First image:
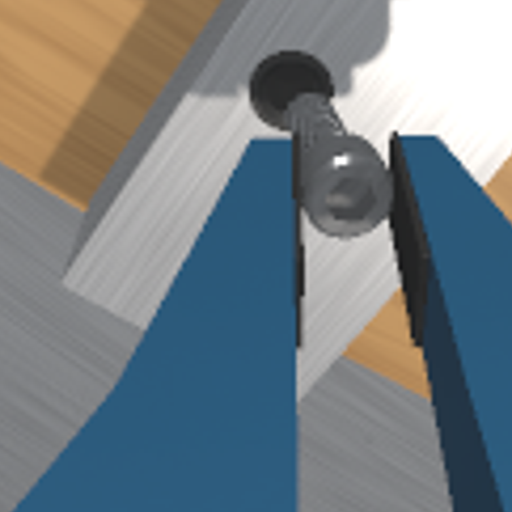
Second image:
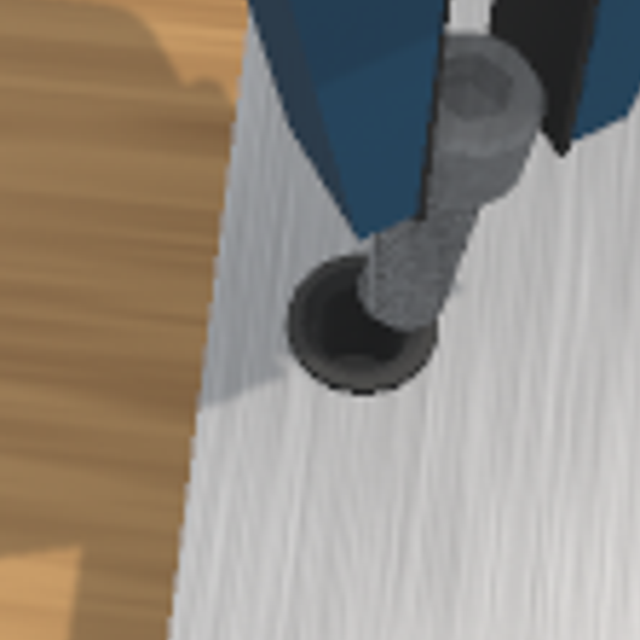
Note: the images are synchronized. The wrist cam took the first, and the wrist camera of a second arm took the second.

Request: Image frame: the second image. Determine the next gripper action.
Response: Swing the gripped fastener's rear end 6.9 degrees to the left and 6.4 degrees nearer to the camera, pivoting on its tip. Move the gripped fastener 3 mm to the left. Then slide it straight in.
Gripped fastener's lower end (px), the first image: (309, 115)
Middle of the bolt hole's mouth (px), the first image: (291, 93)
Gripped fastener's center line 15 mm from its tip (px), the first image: (329, 154)
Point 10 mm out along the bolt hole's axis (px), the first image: (291, 118)
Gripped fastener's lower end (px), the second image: (402, 294)
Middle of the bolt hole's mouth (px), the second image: (363, 320)
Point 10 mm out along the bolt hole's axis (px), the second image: (368, 265)
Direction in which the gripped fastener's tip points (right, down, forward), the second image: [-0.08, 0.46, 0.88]
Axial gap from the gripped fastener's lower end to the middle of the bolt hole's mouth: 5 mm
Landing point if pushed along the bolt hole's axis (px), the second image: (398, 321)
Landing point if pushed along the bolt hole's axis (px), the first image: (308, 102)
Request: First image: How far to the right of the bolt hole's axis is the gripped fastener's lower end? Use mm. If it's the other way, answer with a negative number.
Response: 3
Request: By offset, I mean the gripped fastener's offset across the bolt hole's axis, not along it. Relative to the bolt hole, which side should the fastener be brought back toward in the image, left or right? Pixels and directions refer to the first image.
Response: Left
